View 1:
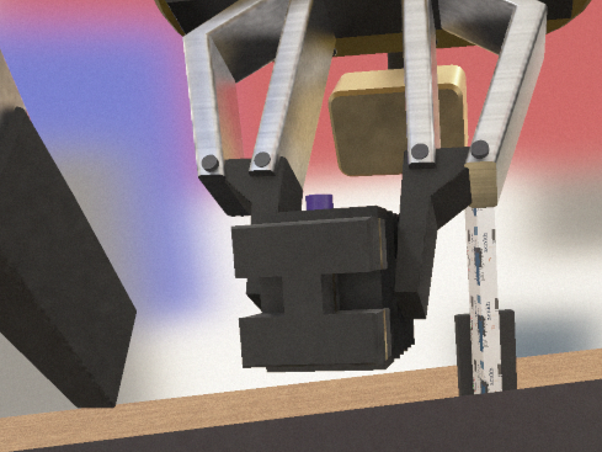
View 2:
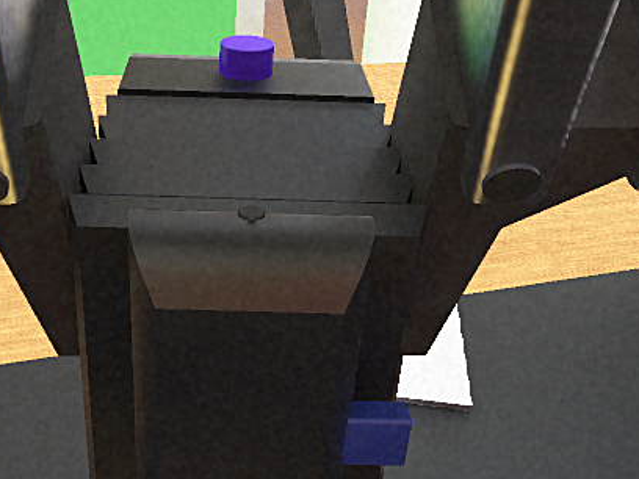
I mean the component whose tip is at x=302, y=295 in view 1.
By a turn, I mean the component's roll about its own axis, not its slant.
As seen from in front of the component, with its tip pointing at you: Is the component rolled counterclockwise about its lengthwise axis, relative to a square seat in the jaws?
yes
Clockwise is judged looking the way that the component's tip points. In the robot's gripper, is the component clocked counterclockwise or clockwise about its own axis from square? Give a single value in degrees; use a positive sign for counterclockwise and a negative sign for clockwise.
-2
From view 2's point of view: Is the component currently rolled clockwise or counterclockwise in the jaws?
clockwise
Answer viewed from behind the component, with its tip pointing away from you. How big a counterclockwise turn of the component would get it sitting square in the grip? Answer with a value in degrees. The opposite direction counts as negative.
2
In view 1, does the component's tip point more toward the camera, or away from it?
toward
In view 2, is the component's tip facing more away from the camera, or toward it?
away
